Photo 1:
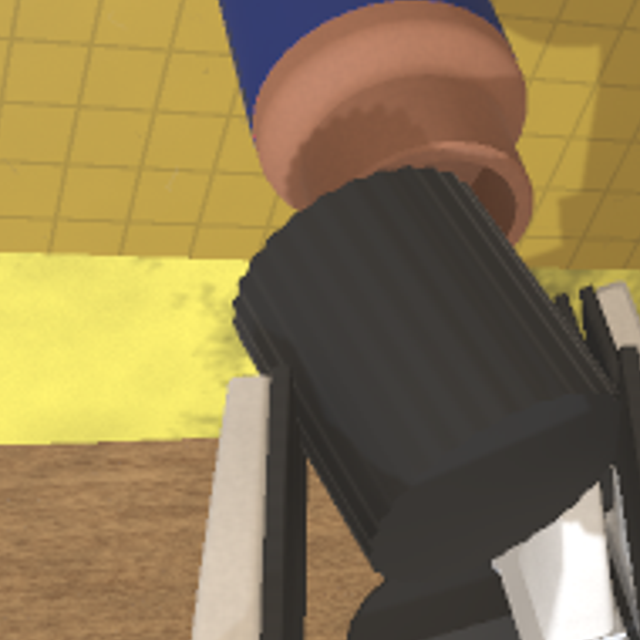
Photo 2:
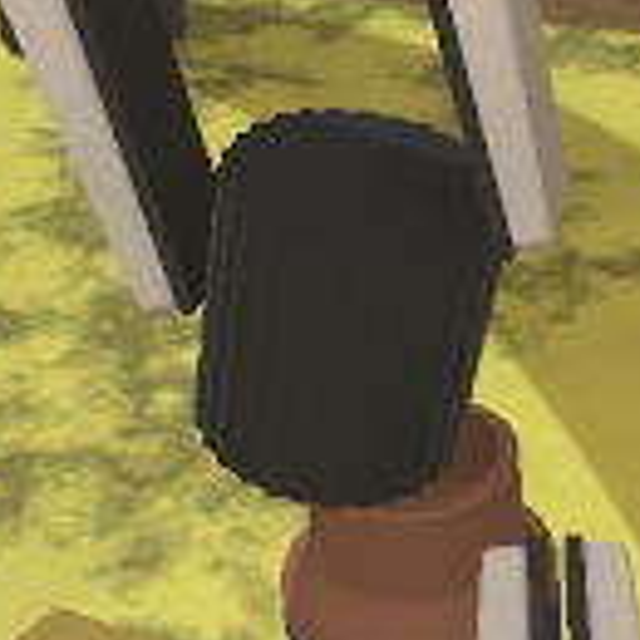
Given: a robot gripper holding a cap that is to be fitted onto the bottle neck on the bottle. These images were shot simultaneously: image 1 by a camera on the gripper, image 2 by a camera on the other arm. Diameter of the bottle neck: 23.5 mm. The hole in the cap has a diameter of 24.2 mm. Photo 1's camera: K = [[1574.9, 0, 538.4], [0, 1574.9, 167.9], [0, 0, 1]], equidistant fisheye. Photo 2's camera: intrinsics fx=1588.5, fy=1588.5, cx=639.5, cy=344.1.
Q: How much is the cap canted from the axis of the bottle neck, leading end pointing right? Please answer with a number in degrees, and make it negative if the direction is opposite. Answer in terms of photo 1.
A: -13
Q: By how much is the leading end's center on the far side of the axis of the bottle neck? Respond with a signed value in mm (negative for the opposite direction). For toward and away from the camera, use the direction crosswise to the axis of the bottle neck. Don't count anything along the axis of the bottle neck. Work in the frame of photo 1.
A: -1.8
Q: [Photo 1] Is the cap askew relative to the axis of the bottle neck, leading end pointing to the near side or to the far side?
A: near side
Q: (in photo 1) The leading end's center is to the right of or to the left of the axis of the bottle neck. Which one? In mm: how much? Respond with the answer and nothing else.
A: left, 8.5 mm
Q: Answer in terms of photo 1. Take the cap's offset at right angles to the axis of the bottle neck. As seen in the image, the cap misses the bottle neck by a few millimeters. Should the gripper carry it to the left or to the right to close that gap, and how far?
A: To the right, 8.5 mm
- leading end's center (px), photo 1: (357, 267)
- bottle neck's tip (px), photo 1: (429, 226)
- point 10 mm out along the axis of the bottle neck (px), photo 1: (454, 296)
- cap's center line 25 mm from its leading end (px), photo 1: (477, 452)
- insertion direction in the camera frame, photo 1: [-0.30, -0.68, 0.67]
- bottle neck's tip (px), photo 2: (411, 450)
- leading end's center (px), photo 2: (330, 415)
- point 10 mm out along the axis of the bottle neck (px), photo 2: (405, 372)
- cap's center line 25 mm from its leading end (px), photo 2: (362, 227)
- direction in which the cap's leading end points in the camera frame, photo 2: [-0.24, 0.77, 0.59]
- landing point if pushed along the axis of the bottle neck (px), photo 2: (333, 444)
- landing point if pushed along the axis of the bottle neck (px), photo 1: (349, 241)
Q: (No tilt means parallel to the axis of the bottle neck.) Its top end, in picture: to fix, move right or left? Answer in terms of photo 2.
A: left
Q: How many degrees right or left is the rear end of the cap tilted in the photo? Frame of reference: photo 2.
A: 12° right.
